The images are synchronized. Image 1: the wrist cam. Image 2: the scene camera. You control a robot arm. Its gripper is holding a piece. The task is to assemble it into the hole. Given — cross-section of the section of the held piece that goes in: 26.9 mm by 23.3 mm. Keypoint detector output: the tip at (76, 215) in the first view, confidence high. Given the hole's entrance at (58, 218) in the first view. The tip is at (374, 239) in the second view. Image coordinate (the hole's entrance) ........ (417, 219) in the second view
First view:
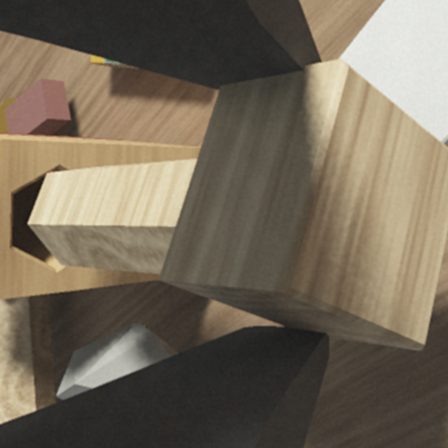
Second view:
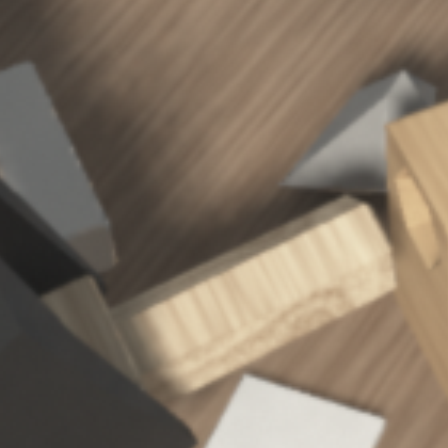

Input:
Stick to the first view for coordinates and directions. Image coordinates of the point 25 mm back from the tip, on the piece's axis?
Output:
(131, 215)
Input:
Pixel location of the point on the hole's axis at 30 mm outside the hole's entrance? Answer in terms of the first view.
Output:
(119, 233)
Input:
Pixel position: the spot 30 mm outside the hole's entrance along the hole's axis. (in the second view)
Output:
(308, 260)
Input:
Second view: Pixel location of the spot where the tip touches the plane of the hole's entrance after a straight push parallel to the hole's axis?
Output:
(421, 221)
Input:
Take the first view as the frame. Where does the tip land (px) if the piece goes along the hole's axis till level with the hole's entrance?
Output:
(52, 209)
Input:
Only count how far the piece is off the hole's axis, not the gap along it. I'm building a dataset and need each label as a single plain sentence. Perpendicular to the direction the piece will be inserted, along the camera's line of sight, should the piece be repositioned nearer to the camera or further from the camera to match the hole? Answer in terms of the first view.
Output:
It should be repositioned further from the camera.
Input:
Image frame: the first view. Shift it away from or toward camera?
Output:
Away
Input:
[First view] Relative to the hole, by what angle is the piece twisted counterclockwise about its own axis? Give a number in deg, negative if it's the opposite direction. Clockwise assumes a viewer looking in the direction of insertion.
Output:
-23
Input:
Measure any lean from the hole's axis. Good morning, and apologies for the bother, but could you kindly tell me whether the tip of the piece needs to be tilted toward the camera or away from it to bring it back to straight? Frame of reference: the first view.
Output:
Toward
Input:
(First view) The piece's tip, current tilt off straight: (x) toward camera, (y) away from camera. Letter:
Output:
y
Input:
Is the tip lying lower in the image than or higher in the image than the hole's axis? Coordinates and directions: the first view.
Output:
higher
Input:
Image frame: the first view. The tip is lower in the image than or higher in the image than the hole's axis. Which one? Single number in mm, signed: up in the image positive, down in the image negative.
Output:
2.0
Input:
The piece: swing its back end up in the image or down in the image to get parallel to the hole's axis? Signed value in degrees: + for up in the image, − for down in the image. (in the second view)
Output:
5
